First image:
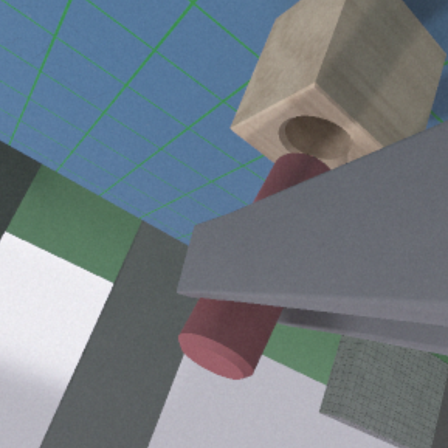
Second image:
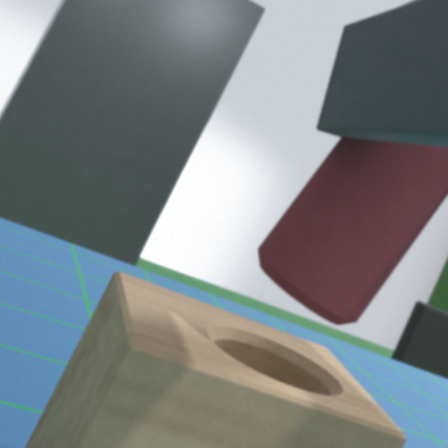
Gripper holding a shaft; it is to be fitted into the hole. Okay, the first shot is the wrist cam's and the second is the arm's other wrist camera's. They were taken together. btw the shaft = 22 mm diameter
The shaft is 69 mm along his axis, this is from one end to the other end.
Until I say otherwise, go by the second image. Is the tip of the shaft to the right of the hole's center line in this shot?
No

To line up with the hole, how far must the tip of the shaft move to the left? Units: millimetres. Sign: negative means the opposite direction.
-1.0

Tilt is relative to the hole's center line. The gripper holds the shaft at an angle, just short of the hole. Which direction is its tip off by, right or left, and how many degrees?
Left, 11.4 degrees

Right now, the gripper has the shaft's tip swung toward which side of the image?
Left
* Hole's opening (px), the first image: (316,142)
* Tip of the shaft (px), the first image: (307,174)
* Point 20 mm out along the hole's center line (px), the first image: (297,194)
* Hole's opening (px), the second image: (276,359)
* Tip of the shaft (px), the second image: (300,294)
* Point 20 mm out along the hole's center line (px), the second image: (325,253)
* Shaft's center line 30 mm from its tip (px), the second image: (400,157)
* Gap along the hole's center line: 11.8 mm
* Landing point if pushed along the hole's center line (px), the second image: (270,357)
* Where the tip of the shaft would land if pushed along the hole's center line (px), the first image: (317,144)
